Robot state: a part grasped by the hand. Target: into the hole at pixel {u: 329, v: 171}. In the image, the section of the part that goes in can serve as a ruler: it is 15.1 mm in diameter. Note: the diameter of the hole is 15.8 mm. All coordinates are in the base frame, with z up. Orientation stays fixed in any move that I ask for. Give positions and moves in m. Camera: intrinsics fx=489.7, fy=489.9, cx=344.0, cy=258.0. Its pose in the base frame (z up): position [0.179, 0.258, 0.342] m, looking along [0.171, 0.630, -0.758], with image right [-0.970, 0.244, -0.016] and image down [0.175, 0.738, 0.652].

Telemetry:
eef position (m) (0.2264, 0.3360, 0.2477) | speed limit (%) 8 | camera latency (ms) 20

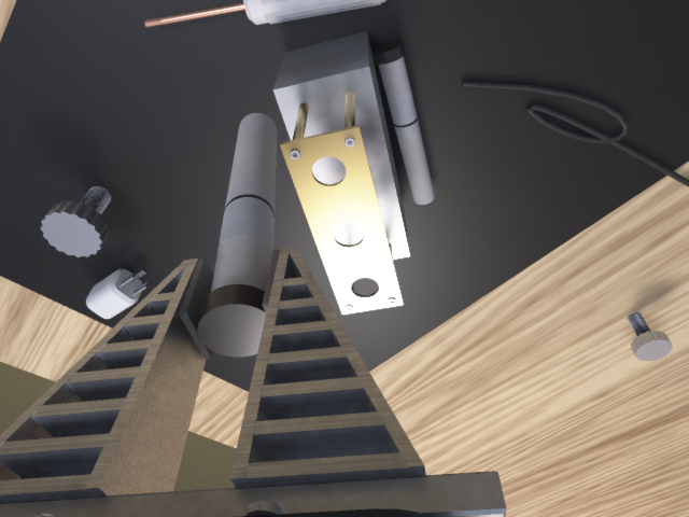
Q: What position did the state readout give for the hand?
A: (0.2264, 0.3360, 0.2477)

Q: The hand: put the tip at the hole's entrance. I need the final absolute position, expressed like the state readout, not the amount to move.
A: (0.2059, 0.3683, 0.2359)
